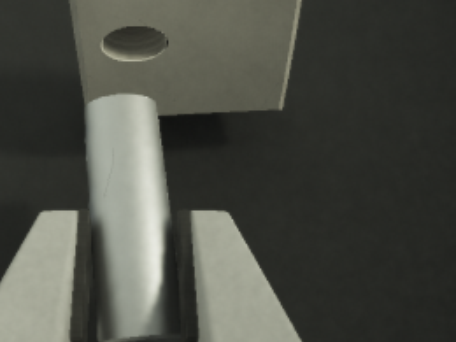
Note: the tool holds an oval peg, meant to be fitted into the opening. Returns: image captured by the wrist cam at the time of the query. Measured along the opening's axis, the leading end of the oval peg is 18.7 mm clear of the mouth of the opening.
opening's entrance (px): [134, 44]
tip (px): [120, 105]
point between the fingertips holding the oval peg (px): [134, 221]
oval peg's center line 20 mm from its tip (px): [128, 201]
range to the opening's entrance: 11.2 cm
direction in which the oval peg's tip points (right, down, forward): [-0.09, -0.88, 0.47]
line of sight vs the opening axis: 35°
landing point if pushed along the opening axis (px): [119, 49]
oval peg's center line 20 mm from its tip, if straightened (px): [121, 185]
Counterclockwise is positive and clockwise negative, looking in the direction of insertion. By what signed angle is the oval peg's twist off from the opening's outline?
-3°
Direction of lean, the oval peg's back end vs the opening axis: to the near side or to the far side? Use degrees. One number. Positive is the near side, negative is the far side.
-15
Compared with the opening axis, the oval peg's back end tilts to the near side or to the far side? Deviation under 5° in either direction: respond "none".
far side
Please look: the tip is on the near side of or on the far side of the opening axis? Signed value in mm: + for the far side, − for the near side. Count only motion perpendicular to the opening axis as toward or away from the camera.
1
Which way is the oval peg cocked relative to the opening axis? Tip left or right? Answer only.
left
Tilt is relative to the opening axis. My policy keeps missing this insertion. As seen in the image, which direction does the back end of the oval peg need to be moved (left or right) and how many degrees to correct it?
Left, 3 degrees
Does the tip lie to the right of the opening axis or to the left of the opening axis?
left
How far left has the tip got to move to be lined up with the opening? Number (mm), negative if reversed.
-3
